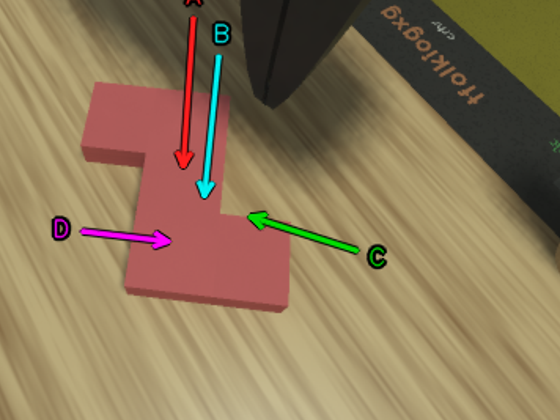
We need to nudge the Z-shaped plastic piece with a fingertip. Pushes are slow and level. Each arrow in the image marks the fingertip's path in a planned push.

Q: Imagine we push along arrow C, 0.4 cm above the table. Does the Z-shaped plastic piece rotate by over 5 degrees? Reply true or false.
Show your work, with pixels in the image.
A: The push goes from (356, 250) to (251, 216).
In the image, it goes mostly left.
The center of mass is at (181, 189).
The push's line passes through the center of mass.
Pushing left, through the center of mass, slides it with almost no turn.
Answer: false
